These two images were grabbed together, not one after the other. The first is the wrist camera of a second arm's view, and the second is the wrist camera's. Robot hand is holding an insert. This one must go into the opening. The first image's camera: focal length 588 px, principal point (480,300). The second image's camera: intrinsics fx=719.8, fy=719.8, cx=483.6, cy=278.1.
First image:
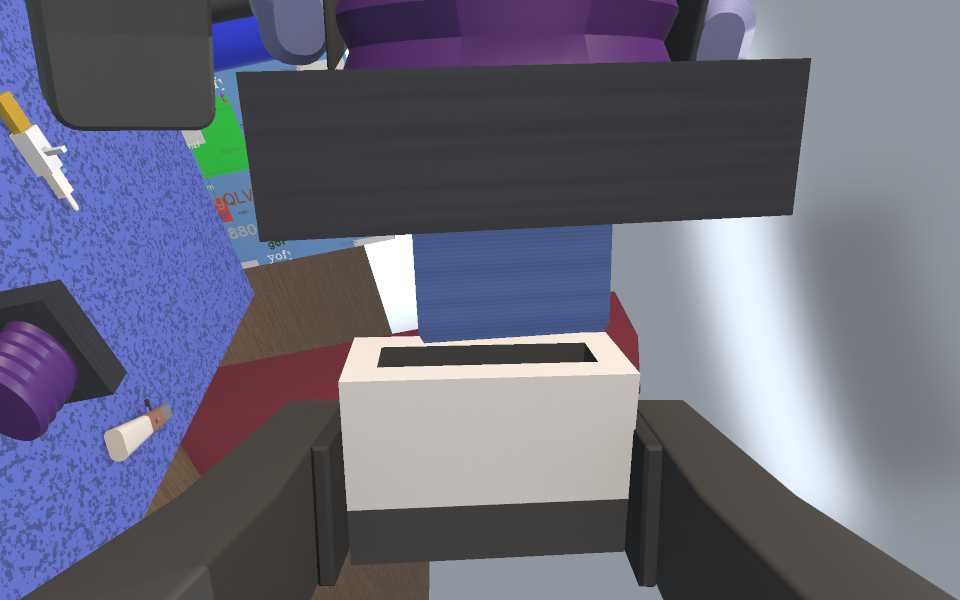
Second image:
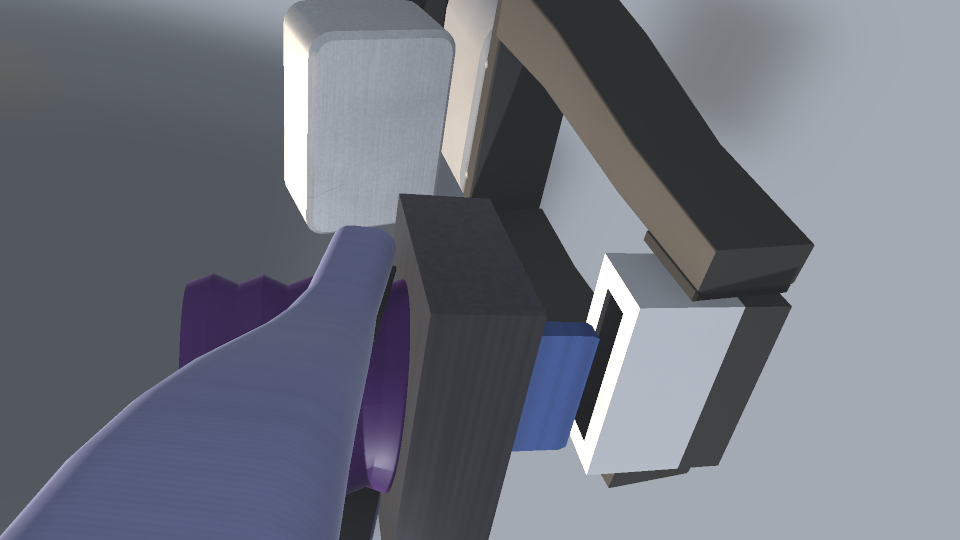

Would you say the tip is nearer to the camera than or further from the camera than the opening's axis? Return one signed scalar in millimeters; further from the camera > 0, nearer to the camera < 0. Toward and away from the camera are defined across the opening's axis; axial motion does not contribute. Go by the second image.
+2
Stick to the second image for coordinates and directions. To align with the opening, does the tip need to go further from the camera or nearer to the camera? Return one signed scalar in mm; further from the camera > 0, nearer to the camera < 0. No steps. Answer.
-2
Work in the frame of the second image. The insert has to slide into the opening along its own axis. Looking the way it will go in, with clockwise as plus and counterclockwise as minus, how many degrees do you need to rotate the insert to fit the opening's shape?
+2°
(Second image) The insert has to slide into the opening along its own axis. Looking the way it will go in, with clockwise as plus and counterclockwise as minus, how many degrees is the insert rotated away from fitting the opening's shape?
-2°
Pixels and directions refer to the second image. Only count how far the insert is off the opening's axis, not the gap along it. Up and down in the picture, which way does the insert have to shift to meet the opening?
Up
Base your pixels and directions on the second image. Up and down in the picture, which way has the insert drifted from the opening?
Down
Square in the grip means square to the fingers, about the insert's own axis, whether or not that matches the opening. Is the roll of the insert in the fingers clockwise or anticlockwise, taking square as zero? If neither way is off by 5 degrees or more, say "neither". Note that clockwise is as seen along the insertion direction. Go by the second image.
neither
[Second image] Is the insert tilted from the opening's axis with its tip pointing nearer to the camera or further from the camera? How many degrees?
1 degree further
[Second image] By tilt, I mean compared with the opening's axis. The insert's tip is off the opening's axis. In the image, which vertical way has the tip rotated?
Down
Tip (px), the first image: (513,332)
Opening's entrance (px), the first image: (486,354)
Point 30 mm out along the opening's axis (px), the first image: (488,134)
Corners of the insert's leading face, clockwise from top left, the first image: (423,333), (596,322), (604,331), (424,343)
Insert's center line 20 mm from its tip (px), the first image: (510,190)
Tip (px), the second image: (578,388)
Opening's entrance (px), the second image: (595,367)
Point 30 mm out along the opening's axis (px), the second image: (432,373)
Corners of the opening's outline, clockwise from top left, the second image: (607,287), (623,313), (584,441), (572,413)
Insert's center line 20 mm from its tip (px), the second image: (472,389)
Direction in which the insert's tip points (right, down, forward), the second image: [0.96, 0.03, 0.27]
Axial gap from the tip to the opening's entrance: 3 mm
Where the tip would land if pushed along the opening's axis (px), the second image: (592,387)
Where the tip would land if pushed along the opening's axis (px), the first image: (512,350)
